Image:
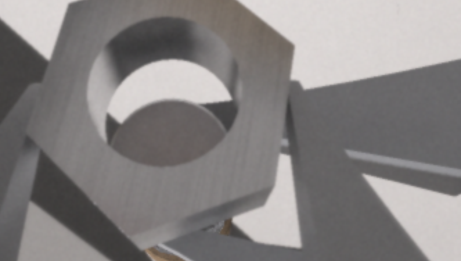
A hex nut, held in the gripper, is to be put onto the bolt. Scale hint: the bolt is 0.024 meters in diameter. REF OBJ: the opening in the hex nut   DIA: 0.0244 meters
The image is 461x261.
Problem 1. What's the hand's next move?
Shift the hex nut 7 mm toward the bottom of the picture. Then slide it straight on.
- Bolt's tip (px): (170, 159)
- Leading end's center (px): (170, 122)
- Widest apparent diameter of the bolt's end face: 124 px
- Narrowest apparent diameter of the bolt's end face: 119 px
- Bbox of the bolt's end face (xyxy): [110, 100, 230, 224]
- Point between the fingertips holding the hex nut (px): (165, 91)
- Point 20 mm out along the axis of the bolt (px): (164, 131)
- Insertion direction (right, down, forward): [0.00, 0.48, 0.88]
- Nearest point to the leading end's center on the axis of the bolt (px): (170, 159)
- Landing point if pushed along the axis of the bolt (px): (170, 122)
